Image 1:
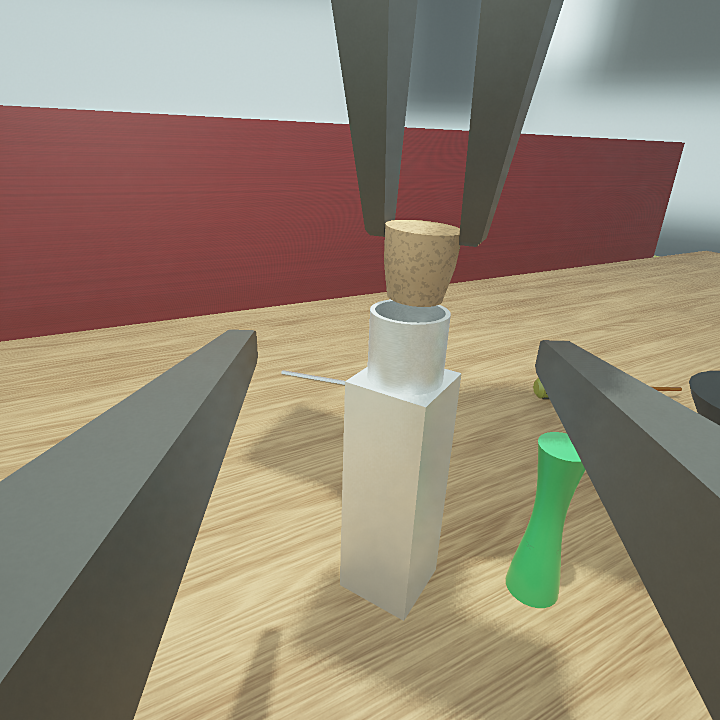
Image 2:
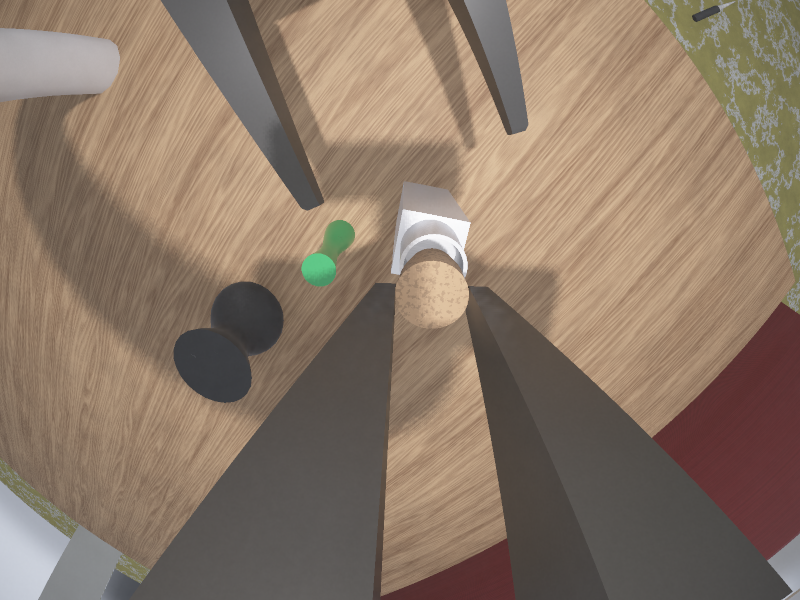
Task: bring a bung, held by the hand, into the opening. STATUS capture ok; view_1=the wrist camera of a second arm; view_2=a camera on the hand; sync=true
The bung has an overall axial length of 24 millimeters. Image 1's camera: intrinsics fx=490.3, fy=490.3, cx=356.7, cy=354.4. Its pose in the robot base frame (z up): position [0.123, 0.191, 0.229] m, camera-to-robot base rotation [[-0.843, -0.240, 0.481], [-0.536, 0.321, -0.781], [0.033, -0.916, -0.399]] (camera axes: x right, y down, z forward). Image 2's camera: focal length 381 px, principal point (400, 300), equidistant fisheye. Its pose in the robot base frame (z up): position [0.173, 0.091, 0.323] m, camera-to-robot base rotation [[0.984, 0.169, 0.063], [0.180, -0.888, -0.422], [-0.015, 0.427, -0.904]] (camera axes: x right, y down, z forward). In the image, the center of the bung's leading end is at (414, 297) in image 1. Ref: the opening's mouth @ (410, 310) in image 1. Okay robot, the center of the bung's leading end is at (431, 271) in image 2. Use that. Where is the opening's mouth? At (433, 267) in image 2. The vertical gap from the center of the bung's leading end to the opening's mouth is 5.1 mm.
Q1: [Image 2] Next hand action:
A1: Swing the bung's rear end 2.9° right, pivoting on its leading end. Move the bung 1.2 mm right. Then guide it straight in.
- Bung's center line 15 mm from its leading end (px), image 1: (420, 255)
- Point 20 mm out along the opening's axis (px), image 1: (414, 254)
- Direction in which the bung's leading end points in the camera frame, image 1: [-0.08, 0.90, 0.42]
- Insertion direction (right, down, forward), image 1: [-0.03, 0.92, 0.40]
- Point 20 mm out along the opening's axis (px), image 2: (437, 286)
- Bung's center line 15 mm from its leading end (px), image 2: (431, 285)
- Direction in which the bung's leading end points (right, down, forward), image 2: [0.07, -0.42, 0.90]
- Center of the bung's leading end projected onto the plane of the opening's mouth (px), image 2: (430, 266)
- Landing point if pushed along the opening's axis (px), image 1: (413, 311)
